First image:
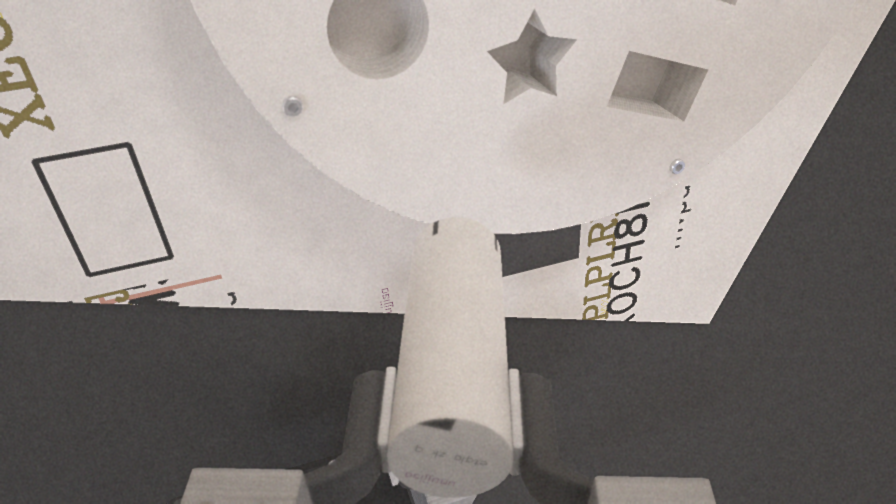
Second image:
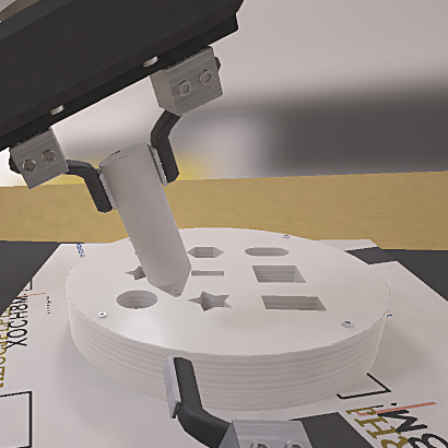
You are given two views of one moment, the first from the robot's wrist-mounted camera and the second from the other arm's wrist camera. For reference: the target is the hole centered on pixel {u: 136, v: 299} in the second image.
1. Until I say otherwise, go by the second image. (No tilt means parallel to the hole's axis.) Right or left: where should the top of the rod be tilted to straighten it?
right

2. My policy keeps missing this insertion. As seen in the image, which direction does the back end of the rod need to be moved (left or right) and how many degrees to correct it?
Right, 19 degrees

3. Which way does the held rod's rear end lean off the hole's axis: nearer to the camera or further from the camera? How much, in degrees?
5 degrees nearer

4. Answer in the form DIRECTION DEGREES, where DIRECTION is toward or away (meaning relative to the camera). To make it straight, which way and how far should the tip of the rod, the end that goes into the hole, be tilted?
toward 5

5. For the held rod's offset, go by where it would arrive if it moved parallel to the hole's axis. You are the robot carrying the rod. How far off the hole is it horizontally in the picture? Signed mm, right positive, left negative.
+22.2 mm

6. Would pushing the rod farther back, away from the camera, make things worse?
No

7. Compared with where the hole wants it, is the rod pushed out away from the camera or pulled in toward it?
Pulled in
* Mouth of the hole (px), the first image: x=379, y=28
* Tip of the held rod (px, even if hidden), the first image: x=457, y=225
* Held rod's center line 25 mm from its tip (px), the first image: x=455, y=284
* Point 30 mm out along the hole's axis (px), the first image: x=410, y=66
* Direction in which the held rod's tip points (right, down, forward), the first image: [0.03, -0.58, 0.81]
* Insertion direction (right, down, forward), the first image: [-0.30, -0.54, 0.79]
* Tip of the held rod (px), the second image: x=177, y=294
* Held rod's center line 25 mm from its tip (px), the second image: x=160, y=251
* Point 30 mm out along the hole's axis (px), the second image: x=135, y=254
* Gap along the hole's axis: 23.9 mm
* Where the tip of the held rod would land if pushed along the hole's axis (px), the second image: x=177, y=335
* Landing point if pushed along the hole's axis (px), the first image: x=431, y=184

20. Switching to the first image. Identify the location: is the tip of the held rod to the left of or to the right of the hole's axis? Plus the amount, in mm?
12.9 mm right

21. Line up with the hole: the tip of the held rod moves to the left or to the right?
Left

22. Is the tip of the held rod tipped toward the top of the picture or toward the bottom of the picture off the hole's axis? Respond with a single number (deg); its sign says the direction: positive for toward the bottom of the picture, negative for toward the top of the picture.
-1
